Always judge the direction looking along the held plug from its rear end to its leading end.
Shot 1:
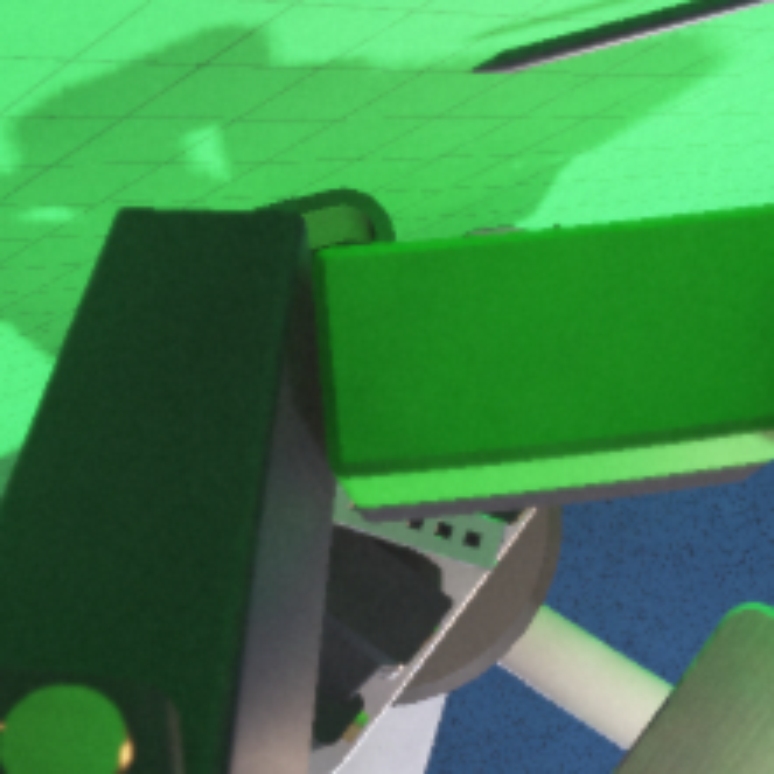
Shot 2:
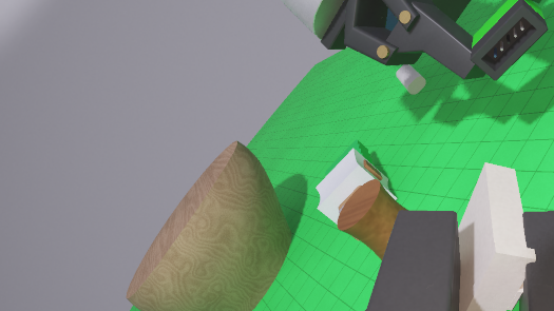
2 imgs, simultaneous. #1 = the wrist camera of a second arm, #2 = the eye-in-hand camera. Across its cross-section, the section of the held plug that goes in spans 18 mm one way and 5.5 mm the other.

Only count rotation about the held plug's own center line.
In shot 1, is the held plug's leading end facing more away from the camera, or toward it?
Toward

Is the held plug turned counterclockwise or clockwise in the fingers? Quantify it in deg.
Clockwise, 19°
